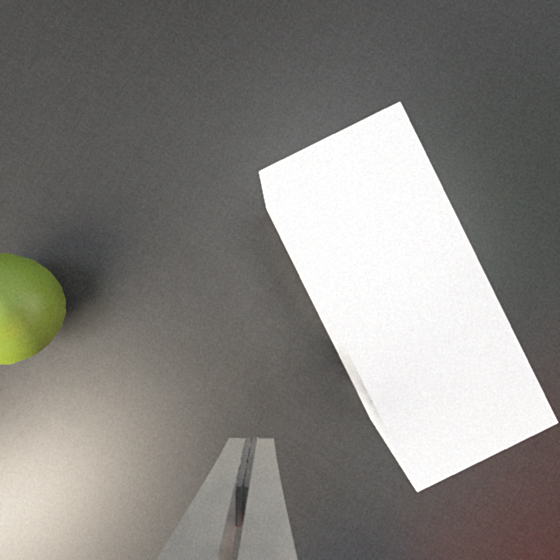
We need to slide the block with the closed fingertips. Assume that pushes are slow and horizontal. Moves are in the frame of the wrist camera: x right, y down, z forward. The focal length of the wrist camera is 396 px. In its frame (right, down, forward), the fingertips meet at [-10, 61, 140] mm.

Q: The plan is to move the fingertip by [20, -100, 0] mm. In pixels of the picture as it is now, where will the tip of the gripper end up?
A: [309, 171]

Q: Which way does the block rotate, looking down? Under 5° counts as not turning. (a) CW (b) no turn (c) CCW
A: a

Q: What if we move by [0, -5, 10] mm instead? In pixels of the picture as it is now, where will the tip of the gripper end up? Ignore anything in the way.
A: [253, 427]

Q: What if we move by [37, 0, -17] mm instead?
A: [367, 479]

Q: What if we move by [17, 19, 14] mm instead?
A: [297, 486]

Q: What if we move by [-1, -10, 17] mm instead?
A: [251, 409]
